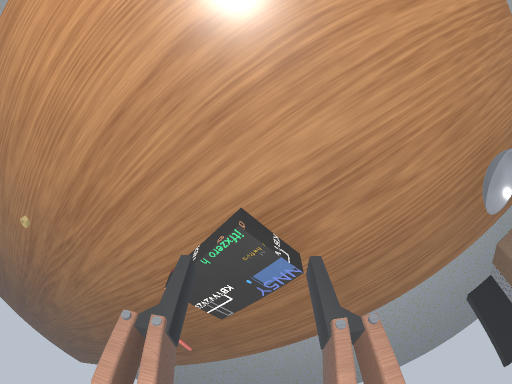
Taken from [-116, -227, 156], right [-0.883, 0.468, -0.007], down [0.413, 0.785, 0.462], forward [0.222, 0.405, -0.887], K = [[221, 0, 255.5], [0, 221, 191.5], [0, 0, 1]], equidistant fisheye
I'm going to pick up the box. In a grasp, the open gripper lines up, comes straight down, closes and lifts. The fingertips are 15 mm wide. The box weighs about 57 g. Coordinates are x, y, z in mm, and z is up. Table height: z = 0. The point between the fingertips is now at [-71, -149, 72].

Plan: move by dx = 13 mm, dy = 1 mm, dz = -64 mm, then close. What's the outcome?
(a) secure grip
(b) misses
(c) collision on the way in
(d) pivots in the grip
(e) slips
e

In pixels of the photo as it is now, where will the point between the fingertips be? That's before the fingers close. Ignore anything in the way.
[239, 213]

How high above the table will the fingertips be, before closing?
8 mm

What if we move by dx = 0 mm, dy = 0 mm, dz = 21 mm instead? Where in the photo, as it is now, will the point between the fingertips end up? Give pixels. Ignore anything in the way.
[249, 298]

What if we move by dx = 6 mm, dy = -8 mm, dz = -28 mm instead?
[237, 229]

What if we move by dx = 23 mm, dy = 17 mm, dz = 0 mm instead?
[231, 293]

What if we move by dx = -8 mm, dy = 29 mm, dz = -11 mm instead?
[282, 277]

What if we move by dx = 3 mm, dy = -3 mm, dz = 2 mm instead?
[241, 268]

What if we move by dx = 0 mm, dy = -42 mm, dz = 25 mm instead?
[194, 245]

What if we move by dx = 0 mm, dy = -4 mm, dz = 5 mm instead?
[246, 269]

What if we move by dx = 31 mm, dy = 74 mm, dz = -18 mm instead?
[260, 314]
